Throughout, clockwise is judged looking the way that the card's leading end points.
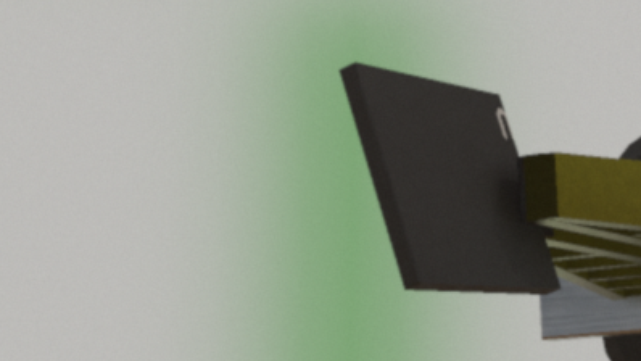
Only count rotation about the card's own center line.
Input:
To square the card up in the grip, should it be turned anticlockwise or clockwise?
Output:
anticlockwise
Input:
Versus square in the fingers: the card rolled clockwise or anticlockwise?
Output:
clockwise
